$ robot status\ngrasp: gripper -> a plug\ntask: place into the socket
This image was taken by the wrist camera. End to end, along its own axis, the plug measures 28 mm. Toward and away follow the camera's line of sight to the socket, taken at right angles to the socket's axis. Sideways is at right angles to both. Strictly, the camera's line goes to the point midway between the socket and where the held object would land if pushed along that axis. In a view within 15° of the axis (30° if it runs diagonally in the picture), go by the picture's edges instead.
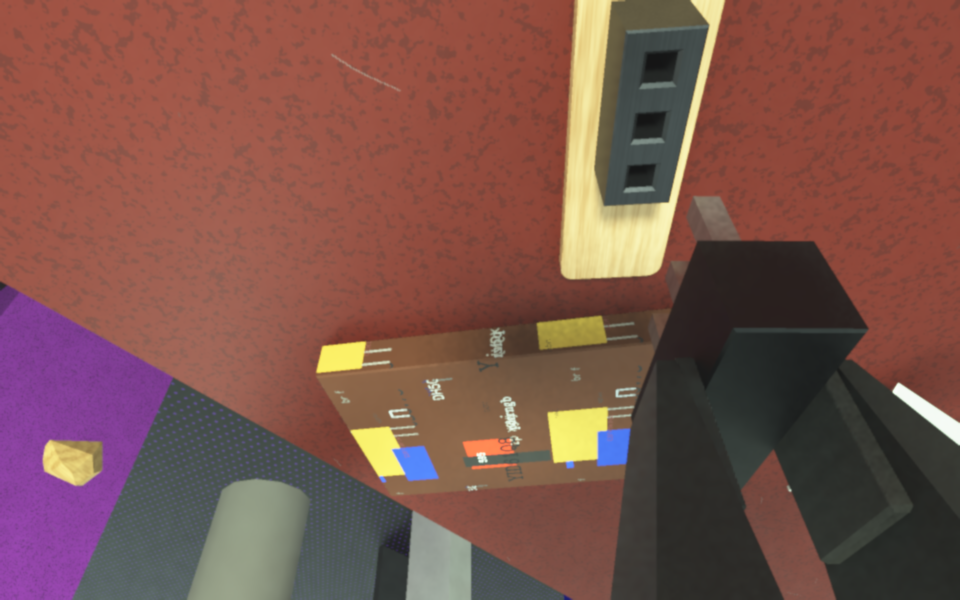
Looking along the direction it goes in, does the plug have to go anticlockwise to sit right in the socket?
Yes
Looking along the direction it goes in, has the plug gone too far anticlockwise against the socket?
No
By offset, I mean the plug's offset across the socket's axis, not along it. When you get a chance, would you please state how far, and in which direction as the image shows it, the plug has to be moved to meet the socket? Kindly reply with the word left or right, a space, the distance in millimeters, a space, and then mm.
right 4.4 mm
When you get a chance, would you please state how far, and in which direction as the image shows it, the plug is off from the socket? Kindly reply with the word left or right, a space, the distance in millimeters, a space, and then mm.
left 4.4 mm
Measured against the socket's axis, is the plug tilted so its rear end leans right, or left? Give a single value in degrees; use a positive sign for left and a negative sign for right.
1
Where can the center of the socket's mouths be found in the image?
[650, 128]
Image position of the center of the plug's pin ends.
[679, 269]
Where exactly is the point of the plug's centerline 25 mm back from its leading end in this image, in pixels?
[728, 408]
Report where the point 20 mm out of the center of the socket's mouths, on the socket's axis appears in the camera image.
[675, 185]
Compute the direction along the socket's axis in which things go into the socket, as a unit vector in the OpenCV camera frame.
[0.00, -0.72, 0.69]
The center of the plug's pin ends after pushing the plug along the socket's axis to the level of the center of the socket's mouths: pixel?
[628, 135]
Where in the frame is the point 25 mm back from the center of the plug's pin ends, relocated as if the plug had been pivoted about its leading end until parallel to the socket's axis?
[731, 408]
